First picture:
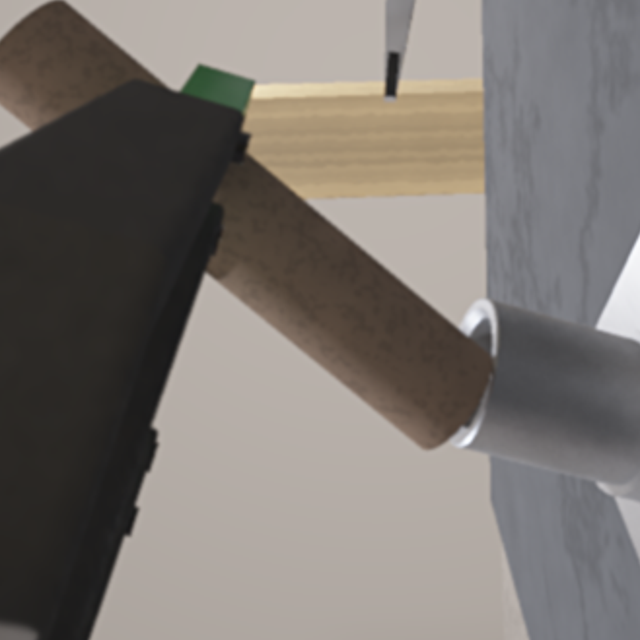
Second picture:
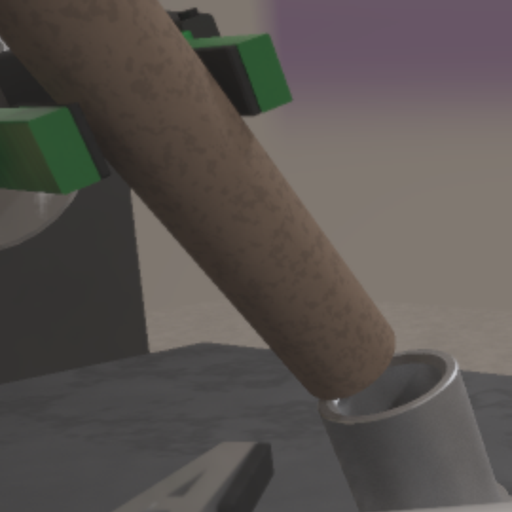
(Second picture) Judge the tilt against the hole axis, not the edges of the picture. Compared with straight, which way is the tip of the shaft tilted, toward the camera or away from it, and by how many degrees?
Away from the camera, 20°
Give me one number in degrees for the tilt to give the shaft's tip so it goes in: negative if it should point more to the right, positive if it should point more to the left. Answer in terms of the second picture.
+13°
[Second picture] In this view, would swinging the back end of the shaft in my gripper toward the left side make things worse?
Yes
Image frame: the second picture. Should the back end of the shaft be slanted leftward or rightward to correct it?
It should be slanted rightward.
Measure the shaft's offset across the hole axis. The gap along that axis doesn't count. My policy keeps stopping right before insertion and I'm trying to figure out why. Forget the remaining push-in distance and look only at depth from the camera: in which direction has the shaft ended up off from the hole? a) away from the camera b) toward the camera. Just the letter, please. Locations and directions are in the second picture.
a
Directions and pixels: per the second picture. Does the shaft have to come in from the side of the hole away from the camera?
Yes
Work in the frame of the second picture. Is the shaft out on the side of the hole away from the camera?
Yes
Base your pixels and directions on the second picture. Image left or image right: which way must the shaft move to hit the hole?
Image right
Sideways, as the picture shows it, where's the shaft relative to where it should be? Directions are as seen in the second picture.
Too far left
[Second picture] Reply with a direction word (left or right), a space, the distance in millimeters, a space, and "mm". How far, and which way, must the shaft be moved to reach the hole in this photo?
right 6.1 mm
